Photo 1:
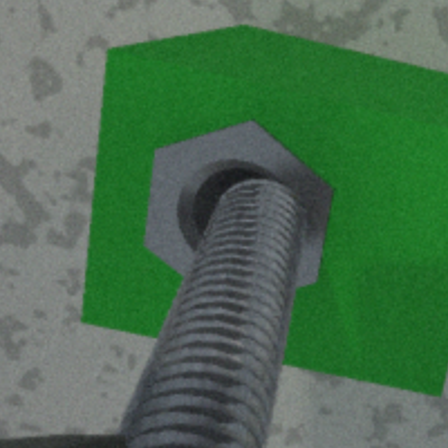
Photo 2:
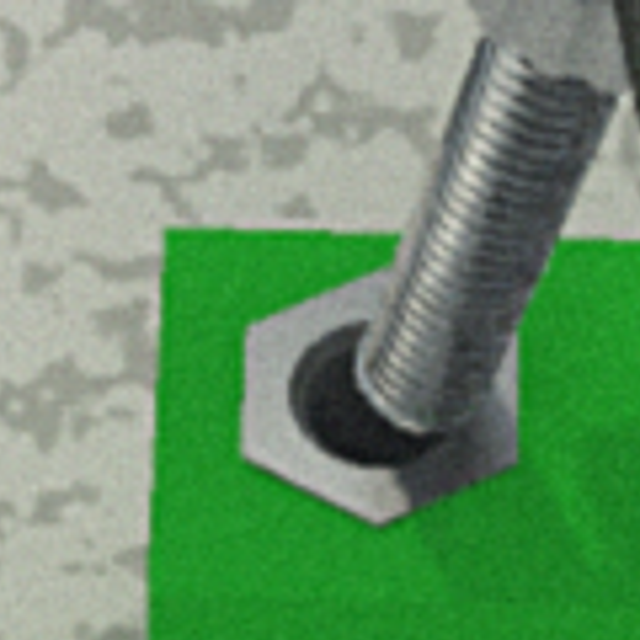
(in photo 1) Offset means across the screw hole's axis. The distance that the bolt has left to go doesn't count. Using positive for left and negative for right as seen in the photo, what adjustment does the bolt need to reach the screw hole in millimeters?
+4.9 mm
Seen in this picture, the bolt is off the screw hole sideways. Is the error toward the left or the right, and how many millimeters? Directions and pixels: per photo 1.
Toward the right, 4.9 mm
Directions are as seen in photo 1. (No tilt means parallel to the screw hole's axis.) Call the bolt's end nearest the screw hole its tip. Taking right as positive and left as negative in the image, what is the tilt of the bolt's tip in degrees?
-8°
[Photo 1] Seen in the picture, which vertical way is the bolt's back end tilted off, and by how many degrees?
Down, 9°
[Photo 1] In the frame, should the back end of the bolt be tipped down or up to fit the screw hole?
up
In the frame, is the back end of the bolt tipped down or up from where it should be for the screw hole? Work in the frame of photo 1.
down
